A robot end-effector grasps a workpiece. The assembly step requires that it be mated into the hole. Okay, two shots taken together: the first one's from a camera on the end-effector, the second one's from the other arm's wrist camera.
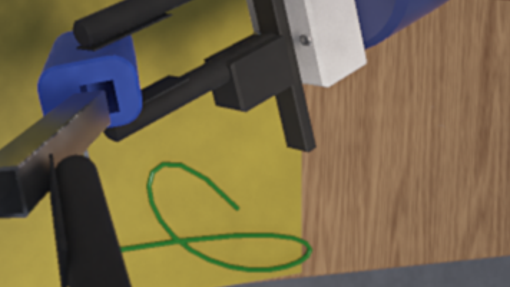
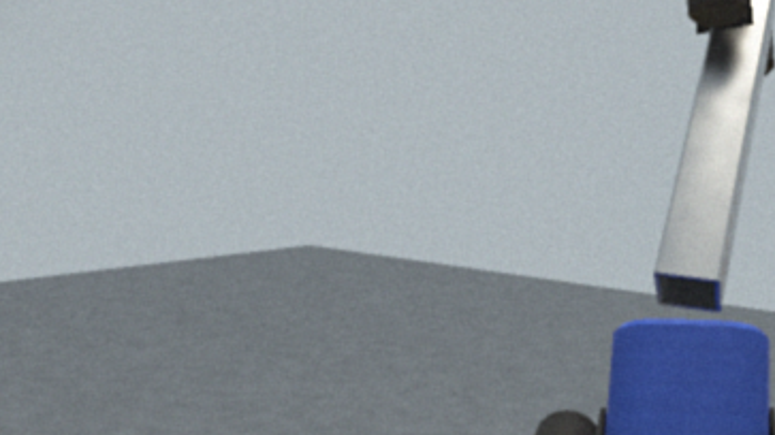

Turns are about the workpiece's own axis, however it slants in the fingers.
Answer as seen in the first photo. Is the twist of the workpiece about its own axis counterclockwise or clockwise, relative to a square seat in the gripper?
Counterclockwise

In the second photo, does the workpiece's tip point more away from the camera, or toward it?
Toward

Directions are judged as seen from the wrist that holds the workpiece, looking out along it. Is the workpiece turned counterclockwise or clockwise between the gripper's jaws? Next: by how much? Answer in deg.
11 degrees counterclockwise

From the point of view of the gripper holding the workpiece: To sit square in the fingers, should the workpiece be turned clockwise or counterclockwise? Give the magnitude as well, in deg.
11 degrees clockwise
